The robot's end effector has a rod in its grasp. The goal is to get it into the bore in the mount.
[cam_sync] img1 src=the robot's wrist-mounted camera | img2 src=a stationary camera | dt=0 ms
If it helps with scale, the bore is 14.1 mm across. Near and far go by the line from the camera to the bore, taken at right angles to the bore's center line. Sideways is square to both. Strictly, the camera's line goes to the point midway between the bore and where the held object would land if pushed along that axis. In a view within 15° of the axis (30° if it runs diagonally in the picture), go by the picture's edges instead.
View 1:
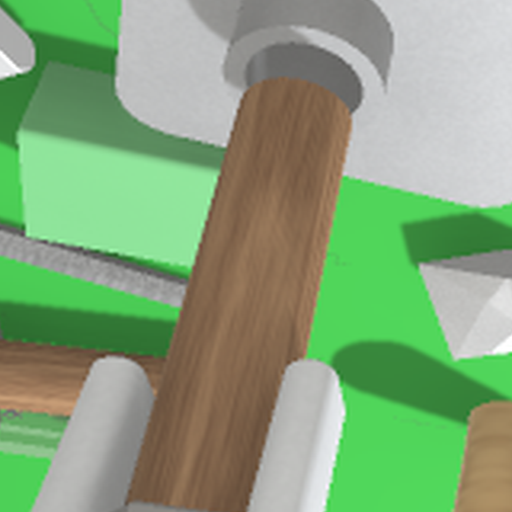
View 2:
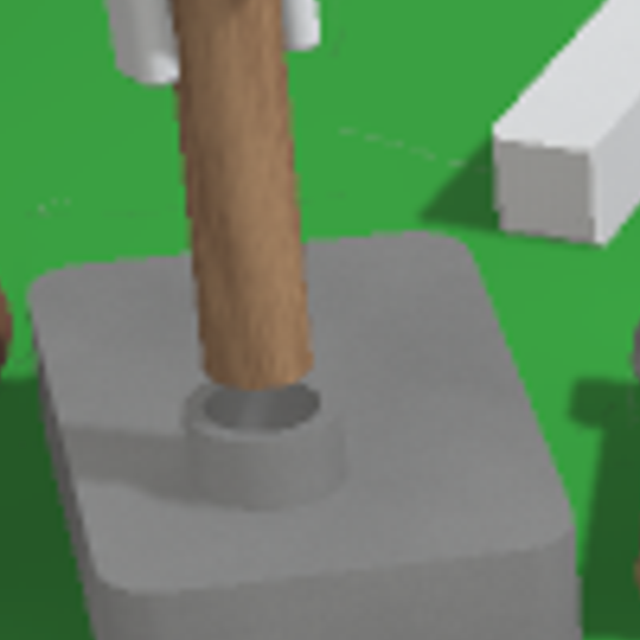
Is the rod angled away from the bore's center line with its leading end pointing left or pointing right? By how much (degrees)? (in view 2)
0 degrees

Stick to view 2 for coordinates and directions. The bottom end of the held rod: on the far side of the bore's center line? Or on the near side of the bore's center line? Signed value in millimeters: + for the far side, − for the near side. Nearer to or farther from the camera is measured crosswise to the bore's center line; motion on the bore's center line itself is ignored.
0

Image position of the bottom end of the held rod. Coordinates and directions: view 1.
[296, 116]

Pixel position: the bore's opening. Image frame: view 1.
[304, 85]

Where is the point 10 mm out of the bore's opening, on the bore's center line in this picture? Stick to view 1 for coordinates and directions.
[289, 145]

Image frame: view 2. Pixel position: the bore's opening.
[262, 405]

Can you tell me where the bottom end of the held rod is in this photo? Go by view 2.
[257, 364]

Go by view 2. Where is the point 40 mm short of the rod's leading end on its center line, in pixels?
[228, 57]

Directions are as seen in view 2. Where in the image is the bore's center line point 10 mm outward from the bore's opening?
[254, 331]

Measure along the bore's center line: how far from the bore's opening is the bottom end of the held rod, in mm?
6 mm

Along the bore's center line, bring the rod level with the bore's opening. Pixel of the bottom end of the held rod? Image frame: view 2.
[261, 404]

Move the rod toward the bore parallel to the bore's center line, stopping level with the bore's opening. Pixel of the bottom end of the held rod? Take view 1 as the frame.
[304, 84]

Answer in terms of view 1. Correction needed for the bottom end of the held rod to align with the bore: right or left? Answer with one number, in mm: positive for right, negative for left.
0
